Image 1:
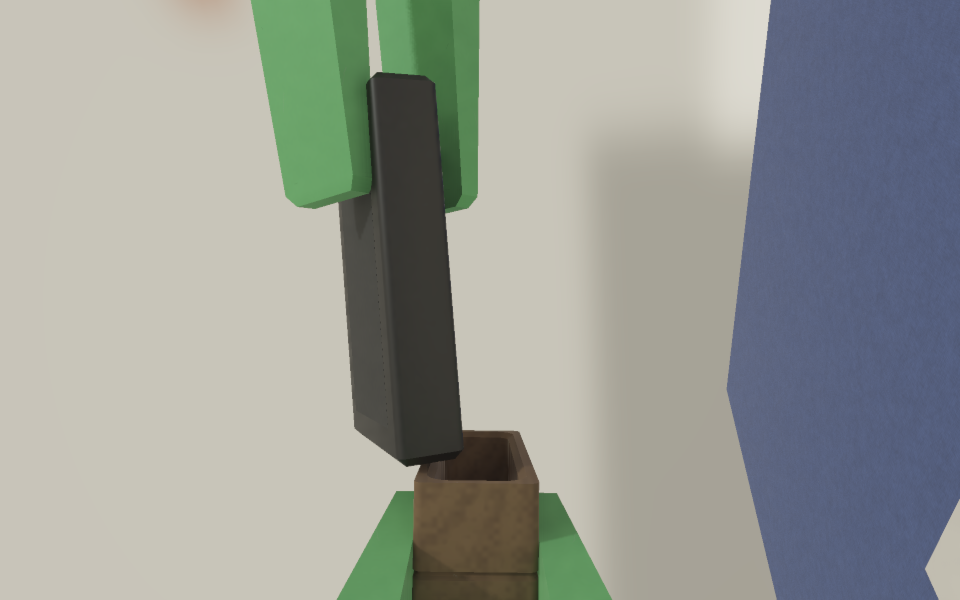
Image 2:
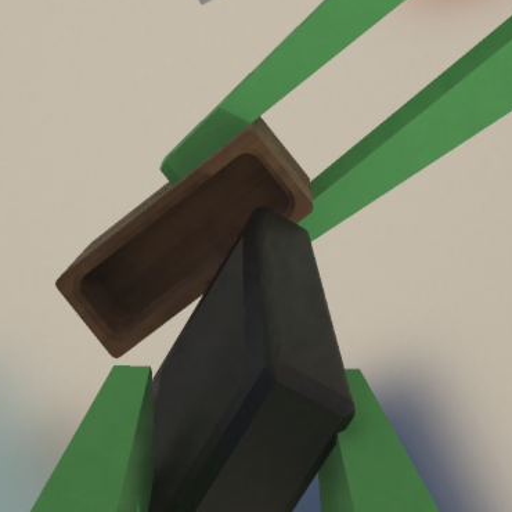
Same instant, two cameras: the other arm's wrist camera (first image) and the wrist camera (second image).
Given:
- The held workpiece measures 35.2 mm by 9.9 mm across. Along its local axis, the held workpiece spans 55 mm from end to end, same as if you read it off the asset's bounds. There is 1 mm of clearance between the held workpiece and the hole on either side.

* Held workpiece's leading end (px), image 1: (402, 445)
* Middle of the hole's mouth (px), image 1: (477, 451)
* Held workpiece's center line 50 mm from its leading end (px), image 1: (379, 144)
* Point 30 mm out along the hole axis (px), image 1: (479, 269)
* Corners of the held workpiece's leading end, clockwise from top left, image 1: (361, 434), (399, 429), (455, 458), (406, 467)
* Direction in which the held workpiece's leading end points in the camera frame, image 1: [0.08, 1.00, -0.04]
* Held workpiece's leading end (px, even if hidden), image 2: (229, 306)
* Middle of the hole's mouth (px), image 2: (181, 246)
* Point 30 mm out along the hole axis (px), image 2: (151, 308)
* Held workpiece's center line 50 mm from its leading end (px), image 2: (225, 500)
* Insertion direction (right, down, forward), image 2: [0.10, -0.09, 0.99]
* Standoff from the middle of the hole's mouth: 1 mm
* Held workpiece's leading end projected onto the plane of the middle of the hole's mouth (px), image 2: (230, 305)
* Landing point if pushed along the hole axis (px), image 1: (402, 450)

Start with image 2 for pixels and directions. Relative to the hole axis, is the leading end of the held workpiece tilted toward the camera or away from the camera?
Toward

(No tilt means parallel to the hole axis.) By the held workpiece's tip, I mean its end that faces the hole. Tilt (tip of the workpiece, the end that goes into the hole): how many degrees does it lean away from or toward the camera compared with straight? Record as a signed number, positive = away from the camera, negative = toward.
-3°

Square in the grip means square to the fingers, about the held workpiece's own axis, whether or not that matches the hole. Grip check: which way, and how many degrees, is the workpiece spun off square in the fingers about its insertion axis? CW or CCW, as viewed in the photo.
CW 30°

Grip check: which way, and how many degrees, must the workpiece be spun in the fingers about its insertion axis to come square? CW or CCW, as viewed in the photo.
CCW 30°

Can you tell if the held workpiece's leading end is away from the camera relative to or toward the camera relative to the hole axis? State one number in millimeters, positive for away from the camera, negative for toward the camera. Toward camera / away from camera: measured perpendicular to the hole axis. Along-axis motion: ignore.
7

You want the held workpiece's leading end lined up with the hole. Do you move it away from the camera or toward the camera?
Toward

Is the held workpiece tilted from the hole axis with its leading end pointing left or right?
Left

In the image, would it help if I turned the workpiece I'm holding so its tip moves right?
Yes

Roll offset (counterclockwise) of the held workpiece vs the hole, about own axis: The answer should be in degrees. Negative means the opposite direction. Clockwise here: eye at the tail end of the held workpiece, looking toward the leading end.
21

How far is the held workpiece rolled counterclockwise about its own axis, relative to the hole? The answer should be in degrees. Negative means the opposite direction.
21
